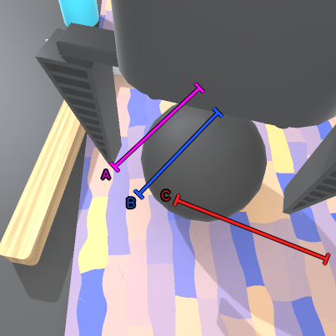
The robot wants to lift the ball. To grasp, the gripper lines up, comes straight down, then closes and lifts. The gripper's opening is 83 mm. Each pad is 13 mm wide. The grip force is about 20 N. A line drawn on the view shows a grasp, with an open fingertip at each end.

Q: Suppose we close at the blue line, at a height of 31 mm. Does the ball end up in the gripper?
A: Yes.
